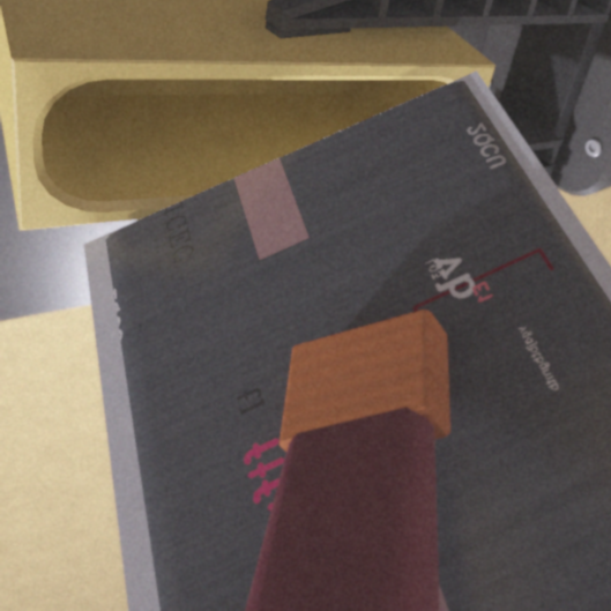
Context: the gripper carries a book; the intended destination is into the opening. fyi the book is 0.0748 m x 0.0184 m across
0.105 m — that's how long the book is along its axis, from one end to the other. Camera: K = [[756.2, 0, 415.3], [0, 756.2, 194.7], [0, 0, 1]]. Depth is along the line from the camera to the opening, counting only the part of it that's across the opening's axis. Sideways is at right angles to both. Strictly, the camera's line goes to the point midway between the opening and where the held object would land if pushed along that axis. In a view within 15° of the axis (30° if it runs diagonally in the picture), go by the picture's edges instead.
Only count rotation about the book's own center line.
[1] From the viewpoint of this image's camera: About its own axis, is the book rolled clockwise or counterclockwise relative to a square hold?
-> clockwise

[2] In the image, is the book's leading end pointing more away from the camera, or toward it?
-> away
